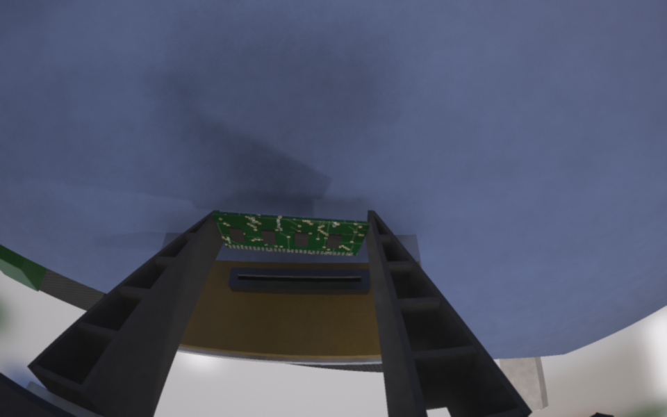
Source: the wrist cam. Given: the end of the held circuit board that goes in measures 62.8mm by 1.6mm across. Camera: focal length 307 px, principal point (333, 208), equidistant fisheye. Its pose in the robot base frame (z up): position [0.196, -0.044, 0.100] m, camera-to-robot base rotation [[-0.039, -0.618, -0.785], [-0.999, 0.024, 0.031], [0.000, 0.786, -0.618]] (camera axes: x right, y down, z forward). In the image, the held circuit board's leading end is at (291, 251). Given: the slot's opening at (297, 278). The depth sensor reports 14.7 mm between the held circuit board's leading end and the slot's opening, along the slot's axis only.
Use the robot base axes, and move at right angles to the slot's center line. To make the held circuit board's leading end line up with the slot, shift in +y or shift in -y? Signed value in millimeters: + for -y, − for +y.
2.1
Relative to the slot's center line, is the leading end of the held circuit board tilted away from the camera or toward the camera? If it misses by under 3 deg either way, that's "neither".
away
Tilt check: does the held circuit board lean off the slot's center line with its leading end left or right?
left
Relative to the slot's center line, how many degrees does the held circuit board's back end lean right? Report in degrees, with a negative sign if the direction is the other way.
5
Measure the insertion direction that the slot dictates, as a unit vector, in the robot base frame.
[-1.00, 0.04, 0.00]
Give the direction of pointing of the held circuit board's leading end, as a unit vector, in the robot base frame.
[-0.98, 0.15, -0.10]
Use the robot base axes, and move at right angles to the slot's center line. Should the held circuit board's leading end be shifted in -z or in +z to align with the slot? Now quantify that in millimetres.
+z, 7.6 mm
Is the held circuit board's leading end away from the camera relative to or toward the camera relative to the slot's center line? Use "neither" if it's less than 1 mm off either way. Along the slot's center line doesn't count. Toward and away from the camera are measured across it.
away
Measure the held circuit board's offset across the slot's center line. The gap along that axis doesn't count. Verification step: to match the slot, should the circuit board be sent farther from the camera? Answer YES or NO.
NO
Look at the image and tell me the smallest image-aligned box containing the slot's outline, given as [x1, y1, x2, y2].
[238, 275, 359, 280]
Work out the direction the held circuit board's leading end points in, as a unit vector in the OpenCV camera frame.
[-0.11, 0.53, 0.84]
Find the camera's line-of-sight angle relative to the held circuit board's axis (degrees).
24 deg
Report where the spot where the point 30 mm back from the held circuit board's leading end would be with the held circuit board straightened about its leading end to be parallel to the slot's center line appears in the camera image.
(282, 213)
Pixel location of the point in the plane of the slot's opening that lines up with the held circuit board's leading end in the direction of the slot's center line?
(294, 265)
